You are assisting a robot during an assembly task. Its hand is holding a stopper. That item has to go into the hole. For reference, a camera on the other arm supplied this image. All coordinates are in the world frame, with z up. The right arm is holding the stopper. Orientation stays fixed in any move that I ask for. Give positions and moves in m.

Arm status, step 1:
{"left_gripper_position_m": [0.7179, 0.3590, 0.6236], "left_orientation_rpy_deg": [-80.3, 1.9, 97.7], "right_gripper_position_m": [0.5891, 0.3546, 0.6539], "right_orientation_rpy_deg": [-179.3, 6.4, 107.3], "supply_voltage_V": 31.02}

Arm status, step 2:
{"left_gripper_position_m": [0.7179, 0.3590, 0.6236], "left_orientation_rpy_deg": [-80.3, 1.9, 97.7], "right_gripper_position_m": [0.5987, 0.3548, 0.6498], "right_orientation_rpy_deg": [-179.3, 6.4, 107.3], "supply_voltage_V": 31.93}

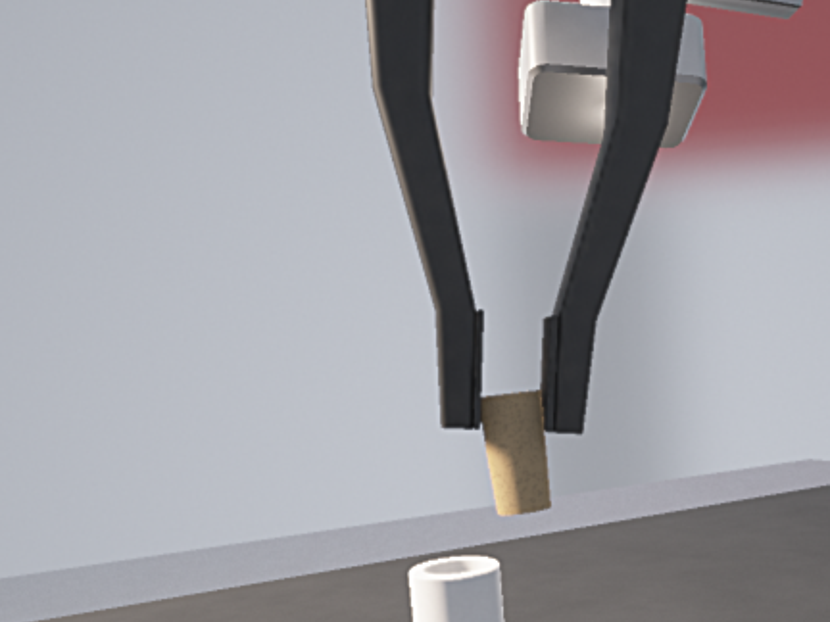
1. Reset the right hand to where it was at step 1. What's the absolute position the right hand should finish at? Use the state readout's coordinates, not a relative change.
[0.5891, 0.3546, 0.6539]
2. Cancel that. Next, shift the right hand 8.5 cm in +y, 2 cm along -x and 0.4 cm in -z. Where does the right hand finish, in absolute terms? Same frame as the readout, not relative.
[0.5787, 0.4398, 0.6458]
